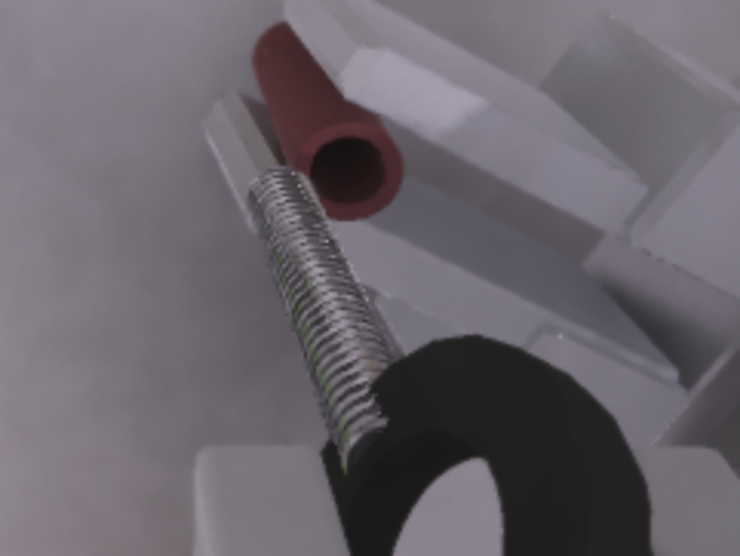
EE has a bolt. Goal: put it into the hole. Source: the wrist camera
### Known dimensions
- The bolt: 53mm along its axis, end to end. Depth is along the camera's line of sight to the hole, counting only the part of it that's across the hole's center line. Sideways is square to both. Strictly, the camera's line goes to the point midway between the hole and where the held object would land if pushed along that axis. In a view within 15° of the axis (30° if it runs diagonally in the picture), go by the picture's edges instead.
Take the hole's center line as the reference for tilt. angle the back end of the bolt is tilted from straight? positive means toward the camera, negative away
-2°
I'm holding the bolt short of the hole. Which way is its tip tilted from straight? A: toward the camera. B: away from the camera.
A
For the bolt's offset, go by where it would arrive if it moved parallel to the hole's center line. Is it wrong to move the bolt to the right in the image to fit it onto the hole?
No
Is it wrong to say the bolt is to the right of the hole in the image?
Yes
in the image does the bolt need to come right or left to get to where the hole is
right
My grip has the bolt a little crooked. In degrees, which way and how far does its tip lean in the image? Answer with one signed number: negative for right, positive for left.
2°
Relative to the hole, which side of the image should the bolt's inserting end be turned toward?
Right
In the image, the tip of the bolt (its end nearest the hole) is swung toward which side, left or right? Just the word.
left
